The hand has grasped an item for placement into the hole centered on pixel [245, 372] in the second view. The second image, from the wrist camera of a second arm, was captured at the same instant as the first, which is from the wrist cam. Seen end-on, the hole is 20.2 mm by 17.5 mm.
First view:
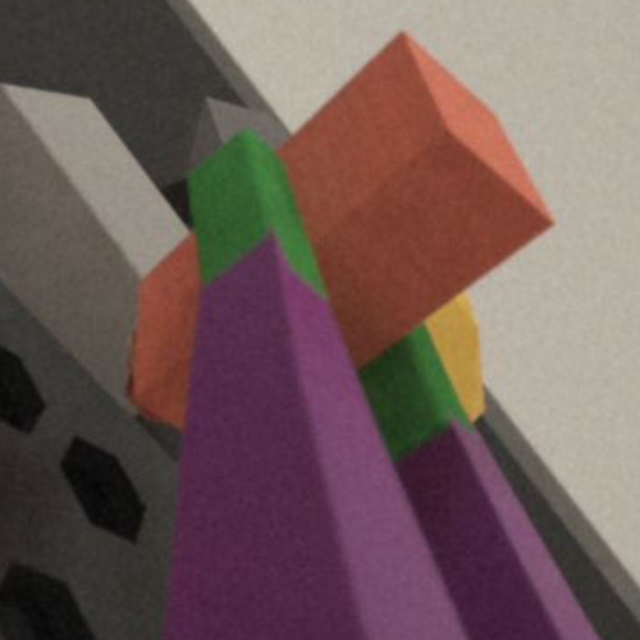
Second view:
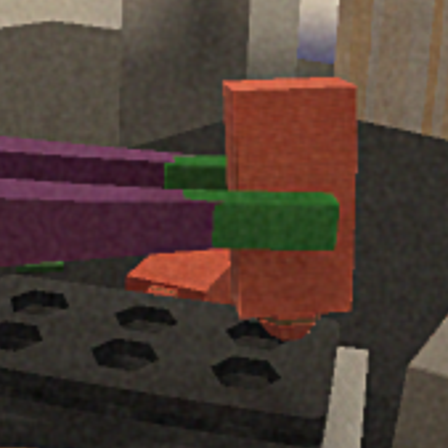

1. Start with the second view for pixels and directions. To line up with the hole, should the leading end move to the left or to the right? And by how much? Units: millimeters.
Left, 10.8 mm

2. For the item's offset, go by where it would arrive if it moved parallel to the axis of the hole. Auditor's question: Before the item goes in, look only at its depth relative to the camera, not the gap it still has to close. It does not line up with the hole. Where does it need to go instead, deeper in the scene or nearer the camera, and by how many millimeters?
Nearer the camera, 3.9 mm

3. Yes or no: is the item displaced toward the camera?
No

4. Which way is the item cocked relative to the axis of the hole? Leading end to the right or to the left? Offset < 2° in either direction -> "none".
Right

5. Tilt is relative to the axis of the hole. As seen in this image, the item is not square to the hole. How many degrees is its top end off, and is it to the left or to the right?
5 degrees, to the left

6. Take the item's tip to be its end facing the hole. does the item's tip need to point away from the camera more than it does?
yes

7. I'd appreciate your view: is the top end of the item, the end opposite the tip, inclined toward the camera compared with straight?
No

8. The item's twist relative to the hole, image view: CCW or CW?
CCW

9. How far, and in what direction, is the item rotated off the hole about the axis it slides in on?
17 degrees counterclockwise
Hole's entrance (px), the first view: (104, 488)
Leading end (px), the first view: (146, 398)
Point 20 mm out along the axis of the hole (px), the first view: (196, 419)
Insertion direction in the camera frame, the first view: [-0.70, 0.61, 0.37]
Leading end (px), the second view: (289, 333)
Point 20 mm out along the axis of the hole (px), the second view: (251, 306)
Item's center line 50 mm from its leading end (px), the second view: (289, 151)
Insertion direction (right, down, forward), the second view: [-0.01, 0.93, 0.36]
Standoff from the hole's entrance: 11.3 mm
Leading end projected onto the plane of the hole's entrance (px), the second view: (285, 370)
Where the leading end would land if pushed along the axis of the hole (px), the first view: (98, 435)

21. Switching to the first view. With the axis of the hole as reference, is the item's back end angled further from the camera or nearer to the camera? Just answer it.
Nearer

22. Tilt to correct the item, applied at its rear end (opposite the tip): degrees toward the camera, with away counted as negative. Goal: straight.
-6°
